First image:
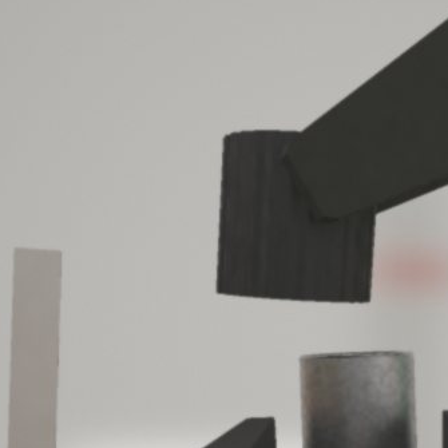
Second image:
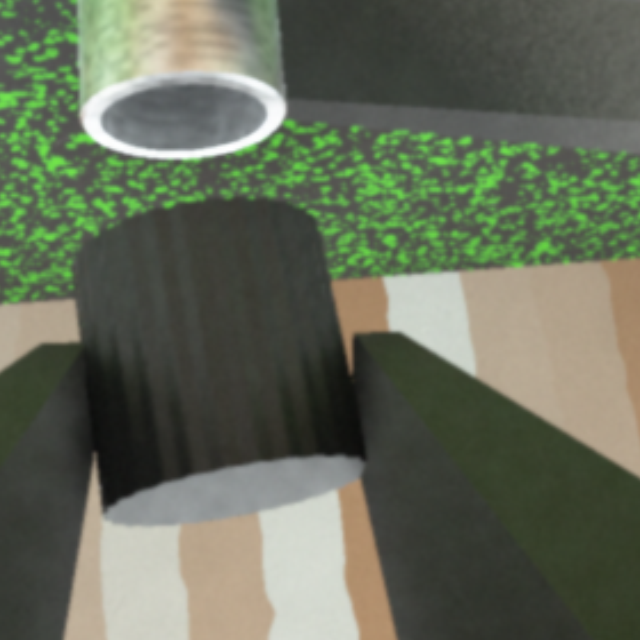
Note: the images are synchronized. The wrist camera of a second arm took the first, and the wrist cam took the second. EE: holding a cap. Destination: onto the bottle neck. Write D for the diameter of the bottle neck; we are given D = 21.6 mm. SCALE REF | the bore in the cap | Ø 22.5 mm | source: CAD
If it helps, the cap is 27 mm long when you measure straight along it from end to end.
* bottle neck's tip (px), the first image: (356, 353)
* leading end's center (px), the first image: (294, 297)
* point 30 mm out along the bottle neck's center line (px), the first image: (350, 193)
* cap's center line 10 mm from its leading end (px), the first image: (297, 241)
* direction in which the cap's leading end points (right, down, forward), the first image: [-0.07, 0.99, 0.08]
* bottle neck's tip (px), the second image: (184, 120)
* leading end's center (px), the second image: (196, 250)
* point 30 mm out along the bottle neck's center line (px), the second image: (200, 404)
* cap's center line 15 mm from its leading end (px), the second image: (218, 380)
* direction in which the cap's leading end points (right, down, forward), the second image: [-0.19, -0.90, 0.40]
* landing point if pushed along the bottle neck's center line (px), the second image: (191, 161)
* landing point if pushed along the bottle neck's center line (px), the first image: (296, 356)
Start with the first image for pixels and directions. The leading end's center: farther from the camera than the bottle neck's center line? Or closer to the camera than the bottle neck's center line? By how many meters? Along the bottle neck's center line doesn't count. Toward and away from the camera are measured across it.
0.0038 m closer
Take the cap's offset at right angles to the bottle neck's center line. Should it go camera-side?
No.
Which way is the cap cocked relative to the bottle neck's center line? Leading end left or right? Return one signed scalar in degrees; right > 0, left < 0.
-5
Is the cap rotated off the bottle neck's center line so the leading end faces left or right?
left
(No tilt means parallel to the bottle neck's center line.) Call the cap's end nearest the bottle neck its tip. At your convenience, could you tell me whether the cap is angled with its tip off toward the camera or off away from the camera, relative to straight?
Away
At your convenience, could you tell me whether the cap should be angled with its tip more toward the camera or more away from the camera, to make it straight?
Toward
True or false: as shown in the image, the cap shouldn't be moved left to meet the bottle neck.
True
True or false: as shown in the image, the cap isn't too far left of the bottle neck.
False
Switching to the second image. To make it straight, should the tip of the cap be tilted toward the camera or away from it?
The tip should be tilted 4° toward the camera.
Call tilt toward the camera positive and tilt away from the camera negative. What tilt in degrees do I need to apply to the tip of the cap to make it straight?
+4°
